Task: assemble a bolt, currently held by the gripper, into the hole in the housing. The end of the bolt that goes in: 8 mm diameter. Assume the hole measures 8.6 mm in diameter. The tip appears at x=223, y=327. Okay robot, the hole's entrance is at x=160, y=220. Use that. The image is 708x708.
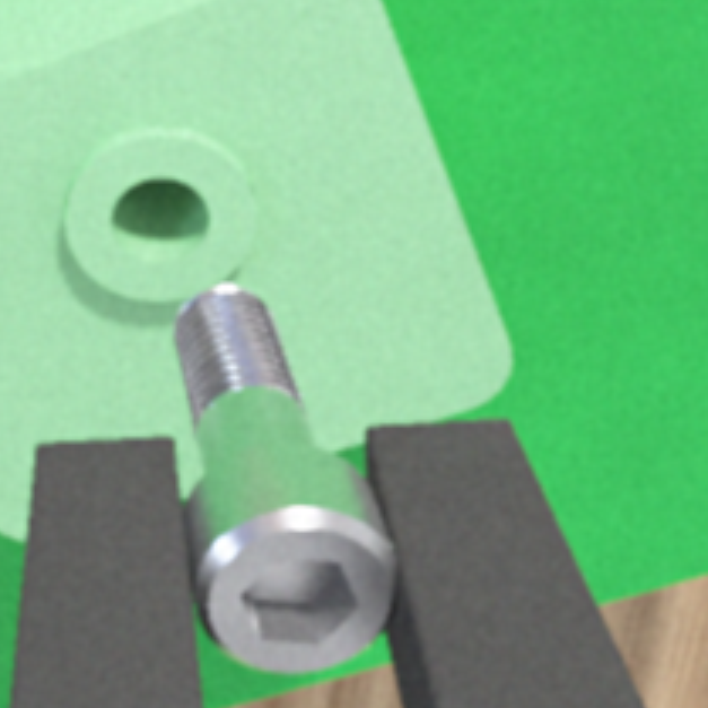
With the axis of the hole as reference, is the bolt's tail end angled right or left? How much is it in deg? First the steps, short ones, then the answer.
Tip at x=223, y=327
30 mm back along its center line: x=296, y=589
If it were straight, that would be at x=270, y=603
The difference has a component of 27.5 px right
At about 16.78 px/mm, that's 27.5 / 16.78 = 1.6 mm
Its tail end leans asin(1.6 / 30) = 3° that way, so its tip points left
=> 3 degrees right

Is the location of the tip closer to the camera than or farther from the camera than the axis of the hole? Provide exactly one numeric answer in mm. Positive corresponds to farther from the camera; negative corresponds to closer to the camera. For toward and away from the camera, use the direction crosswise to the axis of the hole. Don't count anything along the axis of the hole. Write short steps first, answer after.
Tip at x=223, y=327, hole at x=160, y=220
Gap along the axis ≈ 18.3 mm
Pushed straight in, it lands at x=202, y=209
Its miss has a component of 5.8 px closer to the camera
Scale that way ≈ 10.02 px/mm
Offset = 5.8 / 10.02 = 0.6 mm
=> -0.6

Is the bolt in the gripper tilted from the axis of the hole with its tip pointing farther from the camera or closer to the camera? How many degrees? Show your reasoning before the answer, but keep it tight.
Tip at x=223, y=327
30 mm back along its center line: x=296, y=589
If it were straight, that would be at x=270, y=603
The difference has a component of 11.4 px closer to the camera
At about 12.82 px/mm, that's 11.4 / 12.82 = 0.9 mm
Its tail end leans asin(0.9 / 30) = 2° that way, so its tip points farther from the camera
=> 2 degrees farther
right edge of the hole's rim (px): x=209, y=214
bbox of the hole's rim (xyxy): [110, 177, 209, 262]
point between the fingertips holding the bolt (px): x=270, y=491
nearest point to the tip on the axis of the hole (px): x=174, y=339
